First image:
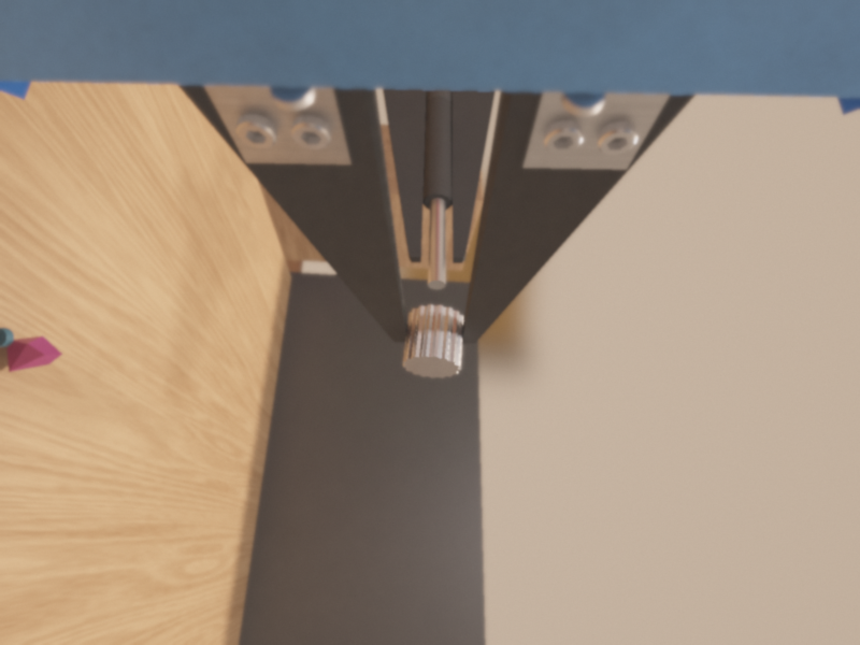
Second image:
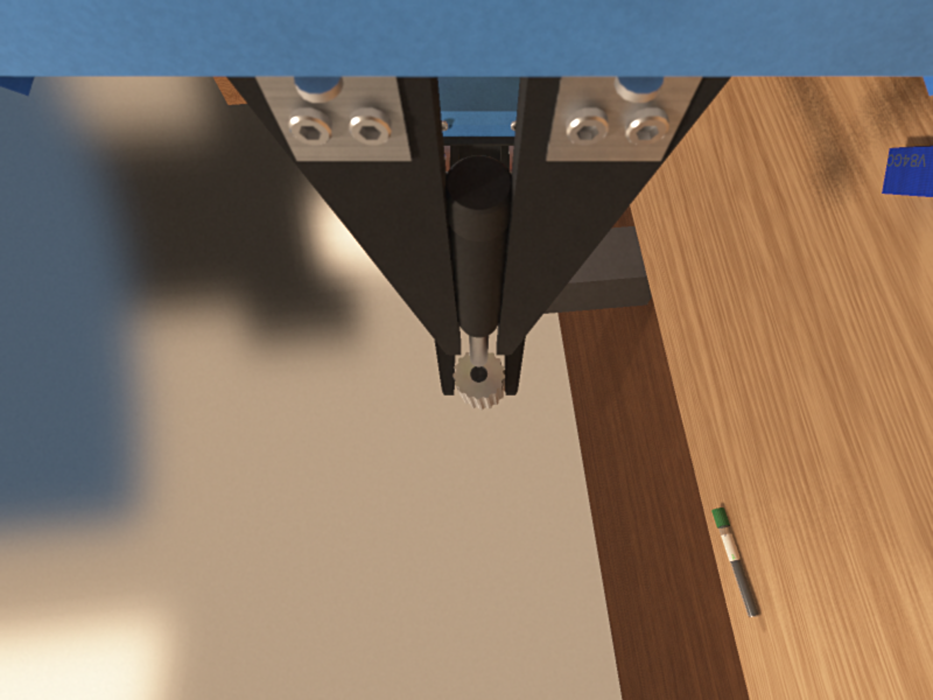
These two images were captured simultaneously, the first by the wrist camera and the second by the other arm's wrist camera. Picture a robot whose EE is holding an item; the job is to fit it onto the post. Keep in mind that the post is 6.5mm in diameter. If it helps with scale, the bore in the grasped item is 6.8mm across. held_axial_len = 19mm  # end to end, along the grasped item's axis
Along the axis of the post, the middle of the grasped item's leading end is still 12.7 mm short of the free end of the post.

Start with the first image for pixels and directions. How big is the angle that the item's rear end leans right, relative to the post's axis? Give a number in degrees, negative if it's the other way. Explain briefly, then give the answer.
Leading end at (436, 318)
10 mm back along its center line: (433, 343)
If it were straight, that would be at (435, 343)
The difference has a component of 2.1 px left
At about 2.82 px/mm, that's 2.1 / 2.82 = 0.7 mm
Its rear end leans asin(0.7 / 10) = 4° that way, so its leading end points right
So: -4

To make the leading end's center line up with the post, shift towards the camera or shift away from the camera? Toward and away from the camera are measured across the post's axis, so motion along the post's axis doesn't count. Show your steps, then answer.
The first image: leading end at (436, 318), post at (436, 284)
The second image: leading end at (478, 373), post at (478, 358)
Let g be the gap along the axis, d the offset away from the first image's camera, and s the offset to the right in the first image
s ≈ 0.0 mm
In the first image it looks 12.1 mm out along the axis: 0.85 g + 0.52 d = 12.1
In the second image it looks 6.0 mm out along the axis: 0.3 g + 0.95 d = 6.0
Solving: g = 12.9 mm, d = 2.3 mm
So: Towards

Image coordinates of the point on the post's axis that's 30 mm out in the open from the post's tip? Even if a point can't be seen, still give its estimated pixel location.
(435, 359)

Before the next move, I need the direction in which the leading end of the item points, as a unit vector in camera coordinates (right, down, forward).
[0.08, -0.89, 0.45]

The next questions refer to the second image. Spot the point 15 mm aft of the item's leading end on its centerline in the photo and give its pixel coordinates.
(481, 383)

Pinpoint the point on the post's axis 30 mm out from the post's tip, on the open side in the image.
(478, 379)

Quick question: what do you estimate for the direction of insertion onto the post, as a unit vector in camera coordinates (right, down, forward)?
[0.00, -0.31, -0.95]

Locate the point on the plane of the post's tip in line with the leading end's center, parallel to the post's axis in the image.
(478, 364)

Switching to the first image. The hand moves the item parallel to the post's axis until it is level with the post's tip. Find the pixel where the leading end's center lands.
(436, 288)

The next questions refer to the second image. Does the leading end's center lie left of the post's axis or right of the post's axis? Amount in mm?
0.0 mm

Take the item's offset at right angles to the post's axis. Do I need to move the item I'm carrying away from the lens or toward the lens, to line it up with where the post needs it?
I need to move it away from the lens.

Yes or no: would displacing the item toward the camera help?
No

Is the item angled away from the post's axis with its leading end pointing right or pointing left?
Left

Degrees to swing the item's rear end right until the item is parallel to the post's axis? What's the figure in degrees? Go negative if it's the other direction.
-4
